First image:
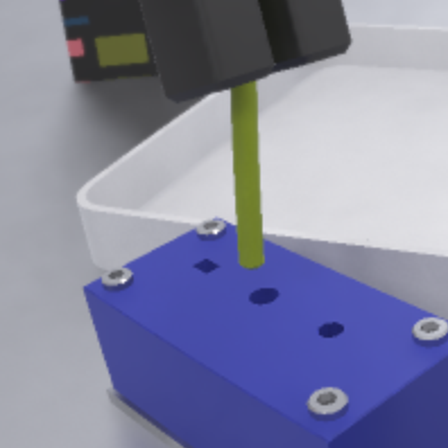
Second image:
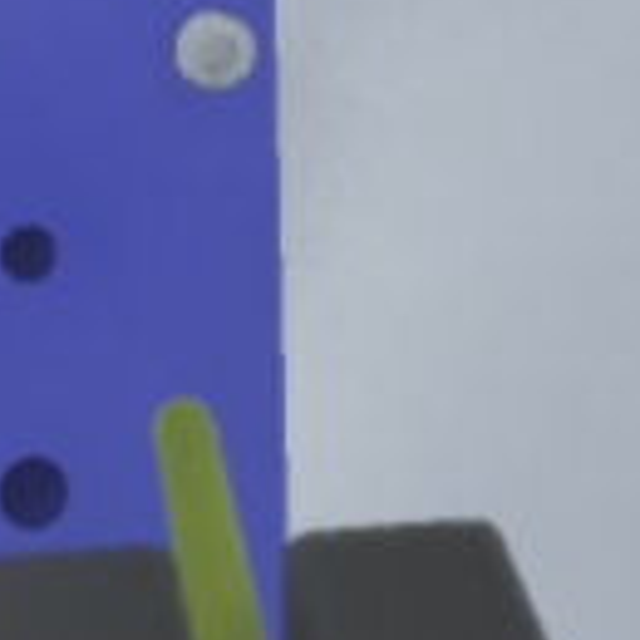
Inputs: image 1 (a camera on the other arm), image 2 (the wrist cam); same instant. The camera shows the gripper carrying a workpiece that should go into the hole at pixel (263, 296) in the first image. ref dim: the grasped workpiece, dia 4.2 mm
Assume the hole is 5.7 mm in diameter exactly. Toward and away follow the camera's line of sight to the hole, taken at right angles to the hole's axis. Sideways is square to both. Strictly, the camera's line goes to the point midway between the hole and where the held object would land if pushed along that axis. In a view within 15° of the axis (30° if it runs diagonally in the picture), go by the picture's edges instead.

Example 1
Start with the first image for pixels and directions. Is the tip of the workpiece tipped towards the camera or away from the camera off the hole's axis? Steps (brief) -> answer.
If it were straight, the workpiece would be seen about 61° from end-on
It's seen about 66° from end-on
Its back end leans 66 - 61 = 5° away from the camera, so its tip points towards the camera
So: towards
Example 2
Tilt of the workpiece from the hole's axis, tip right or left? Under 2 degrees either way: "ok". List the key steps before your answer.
Tip at (252, 266)
30 mm back along its center line: (243, 86)
If it were straight, that would be at (221, 94)
The difference has a component of 23.4 px right
At about 6.52 px/mm, that's 23.4 / 6.52 = 3.6 mm
Its back end leans asin(3.6 / 30) = 7° that way, so its tip points left
So: left
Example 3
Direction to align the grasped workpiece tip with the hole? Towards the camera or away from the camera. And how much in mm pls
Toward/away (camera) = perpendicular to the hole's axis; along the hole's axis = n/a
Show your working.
The first image: tip at (252, 266), hole at (263, 296)
The second image: tip at (182, 422), hole at (33, 493)
Let g be the gap along the axis, d the offset away from the first image's camera, and s the offset to the right in the first image
s ≈ -1.0 mm
In the first image it looks 5.2 mm out along the axis: 0.86 g + 0.52 d = 5.2
In the second image it looks 11.4 mm across the axis (right is positive): -0.77 d - 0.64 s = 11.4
Solving: g = 14.5 mm, d = -14.0 mm
So: away, 14.0 mm
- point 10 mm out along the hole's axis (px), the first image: (254, 248)
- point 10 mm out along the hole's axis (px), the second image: (55, 561)
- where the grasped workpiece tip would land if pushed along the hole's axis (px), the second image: (137, 341)
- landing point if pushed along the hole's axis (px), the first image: (267, 338)
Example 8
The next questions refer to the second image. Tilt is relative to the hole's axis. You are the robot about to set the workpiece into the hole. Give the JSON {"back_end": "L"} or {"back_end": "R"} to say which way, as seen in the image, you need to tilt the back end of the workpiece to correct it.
{"back_end": "R"}
